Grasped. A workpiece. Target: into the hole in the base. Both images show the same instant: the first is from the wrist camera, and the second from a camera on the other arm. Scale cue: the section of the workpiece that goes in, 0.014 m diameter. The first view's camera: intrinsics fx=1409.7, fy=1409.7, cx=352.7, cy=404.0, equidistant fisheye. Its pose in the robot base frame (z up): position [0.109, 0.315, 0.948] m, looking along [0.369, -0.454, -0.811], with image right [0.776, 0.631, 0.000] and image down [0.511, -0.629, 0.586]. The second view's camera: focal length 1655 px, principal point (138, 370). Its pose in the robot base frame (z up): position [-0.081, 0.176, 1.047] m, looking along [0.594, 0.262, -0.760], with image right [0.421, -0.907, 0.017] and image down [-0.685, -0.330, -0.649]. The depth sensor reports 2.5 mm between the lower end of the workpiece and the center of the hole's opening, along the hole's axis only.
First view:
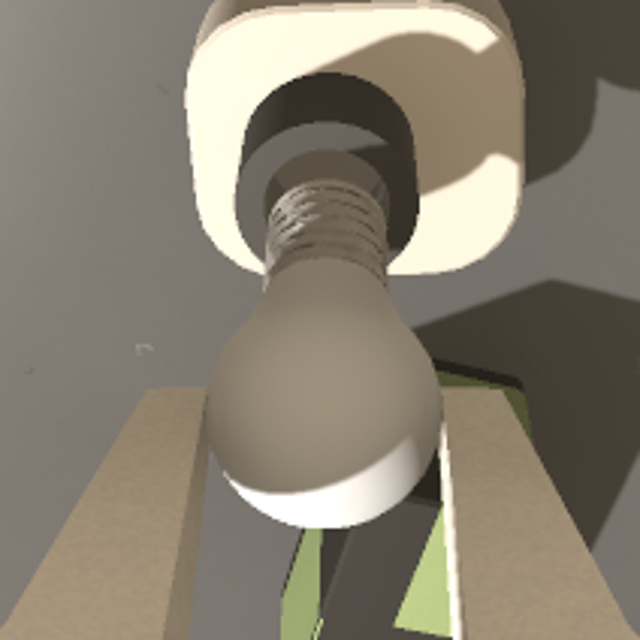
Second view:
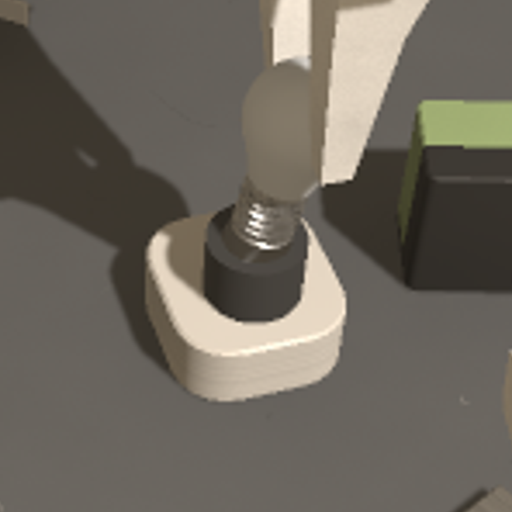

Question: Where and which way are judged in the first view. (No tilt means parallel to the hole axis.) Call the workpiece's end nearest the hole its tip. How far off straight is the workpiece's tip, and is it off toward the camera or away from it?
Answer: 12°, toward the camera
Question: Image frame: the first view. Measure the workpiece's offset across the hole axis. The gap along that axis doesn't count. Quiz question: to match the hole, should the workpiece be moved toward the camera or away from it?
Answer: Toward it
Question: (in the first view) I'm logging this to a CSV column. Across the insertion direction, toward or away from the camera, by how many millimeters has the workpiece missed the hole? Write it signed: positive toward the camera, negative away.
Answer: -0.7
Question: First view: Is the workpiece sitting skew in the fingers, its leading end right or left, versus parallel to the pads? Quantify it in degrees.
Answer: 0 degrees
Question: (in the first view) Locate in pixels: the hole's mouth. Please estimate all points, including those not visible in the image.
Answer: (326, 206)
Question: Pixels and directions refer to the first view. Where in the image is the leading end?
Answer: (327, 222)
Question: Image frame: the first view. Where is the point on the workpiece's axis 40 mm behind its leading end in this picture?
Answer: (322, 494)
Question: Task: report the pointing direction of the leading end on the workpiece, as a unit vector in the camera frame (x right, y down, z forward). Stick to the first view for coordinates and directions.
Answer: [0.00, -0.75, 0.67]
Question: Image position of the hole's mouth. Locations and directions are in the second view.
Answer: (257, 237)
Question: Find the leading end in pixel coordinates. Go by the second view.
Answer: (261, 228)
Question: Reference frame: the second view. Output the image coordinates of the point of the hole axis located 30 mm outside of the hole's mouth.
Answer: (268, 128)
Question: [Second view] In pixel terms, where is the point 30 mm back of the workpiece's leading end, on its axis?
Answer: (303, 116)
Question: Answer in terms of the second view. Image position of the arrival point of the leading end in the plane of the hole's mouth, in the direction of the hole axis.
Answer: (260, 236)
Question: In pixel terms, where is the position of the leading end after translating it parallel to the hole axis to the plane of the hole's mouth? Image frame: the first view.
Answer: (327, 212)
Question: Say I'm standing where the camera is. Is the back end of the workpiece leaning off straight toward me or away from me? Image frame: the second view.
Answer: Away
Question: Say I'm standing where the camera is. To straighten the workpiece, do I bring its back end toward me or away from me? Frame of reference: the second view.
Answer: Toward
